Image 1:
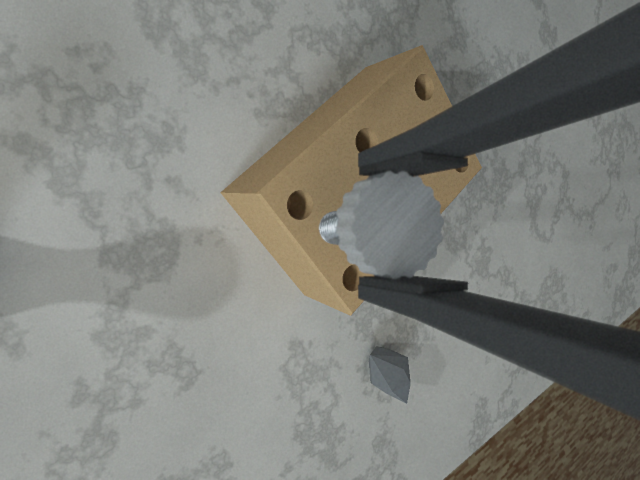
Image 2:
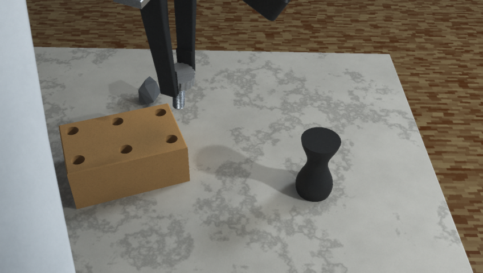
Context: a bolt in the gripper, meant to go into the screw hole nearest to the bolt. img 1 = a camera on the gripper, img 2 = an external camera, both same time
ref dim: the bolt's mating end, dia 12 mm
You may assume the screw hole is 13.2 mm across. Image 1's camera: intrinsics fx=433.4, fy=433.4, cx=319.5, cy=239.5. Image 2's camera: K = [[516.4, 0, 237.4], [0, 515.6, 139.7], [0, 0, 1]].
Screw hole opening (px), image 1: (300, 205)
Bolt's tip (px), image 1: (333, 227)
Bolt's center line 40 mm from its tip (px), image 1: (395, 225)
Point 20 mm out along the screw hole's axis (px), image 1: (323, 206)
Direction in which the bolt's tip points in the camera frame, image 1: [-0.38, -0.01, 0.92]
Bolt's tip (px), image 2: (178, 105)
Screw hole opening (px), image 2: (171, 138)
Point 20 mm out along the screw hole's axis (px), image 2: (169, 123)
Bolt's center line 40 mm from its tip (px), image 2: (179, 74)
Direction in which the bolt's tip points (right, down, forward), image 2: [-0.11, 0.65, 0.76]
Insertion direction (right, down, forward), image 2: [-0.01, 0.75, 0.66]
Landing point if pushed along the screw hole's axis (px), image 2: (180, 136)
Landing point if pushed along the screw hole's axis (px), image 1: (284, 220)
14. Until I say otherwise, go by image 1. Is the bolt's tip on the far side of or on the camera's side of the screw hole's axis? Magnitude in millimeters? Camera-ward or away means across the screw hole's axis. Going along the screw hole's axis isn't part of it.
Camera's side, 7.1 mm
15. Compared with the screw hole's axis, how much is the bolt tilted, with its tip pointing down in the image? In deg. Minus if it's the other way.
4.9
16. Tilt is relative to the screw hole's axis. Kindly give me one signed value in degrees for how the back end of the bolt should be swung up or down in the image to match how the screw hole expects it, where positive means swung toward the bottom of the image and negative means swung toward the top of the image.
+4.9°
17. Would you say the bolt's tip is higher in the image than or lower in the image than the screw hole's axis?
Lower
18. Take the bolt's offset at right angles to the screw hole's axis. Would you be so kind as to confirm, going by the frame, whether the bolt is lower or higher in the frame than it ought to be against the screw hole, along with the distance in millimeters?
Lower, 7.5 mm
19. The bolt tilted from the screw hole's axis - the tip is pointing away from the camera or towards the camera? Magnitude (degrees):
Away, 8.6 degrees
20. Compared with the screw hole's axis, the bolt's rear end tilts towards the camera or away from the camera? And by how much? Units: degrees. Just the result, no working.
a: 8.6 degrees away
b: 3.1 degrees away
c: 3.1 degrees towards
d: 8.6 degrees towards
d
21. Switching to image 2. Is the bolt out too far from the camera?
Yes
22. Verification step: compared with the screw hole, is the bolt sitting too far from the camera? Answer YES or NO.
YES
